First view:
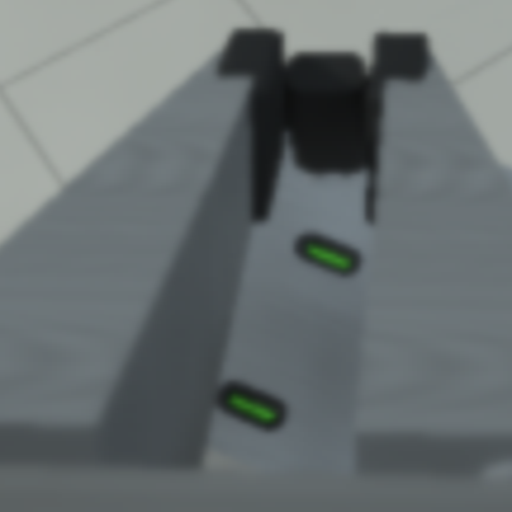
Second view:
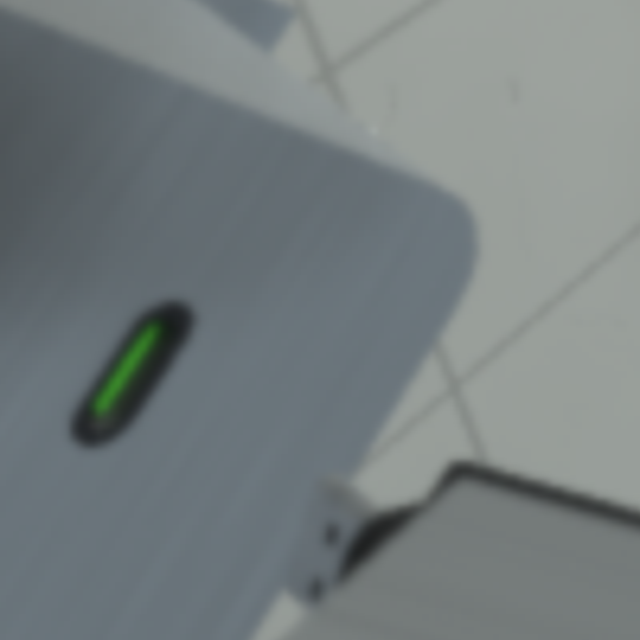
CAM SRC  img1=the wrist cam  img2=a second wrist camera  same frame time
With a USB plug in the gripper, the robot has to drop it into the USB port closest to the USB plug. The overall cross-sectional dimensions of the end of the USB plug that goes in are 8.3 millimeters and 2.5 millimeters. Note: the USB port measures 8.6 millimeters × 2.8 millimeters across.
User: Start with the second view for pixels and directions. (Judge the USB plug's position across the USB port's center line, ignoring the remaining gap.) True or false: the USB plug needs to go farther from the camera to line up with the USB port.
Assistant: False
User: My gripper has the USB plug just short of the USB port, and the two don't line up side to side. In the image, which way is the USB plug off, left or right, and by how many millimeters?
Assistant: Right, 1.0 mm
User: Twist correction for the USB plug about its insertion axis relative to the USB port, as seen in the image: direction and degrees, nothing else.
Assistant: clockwise 22°
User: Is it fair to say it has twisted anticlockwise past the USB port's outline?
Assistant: Yes
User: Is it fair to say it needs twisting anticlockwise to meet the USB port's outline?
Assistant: No
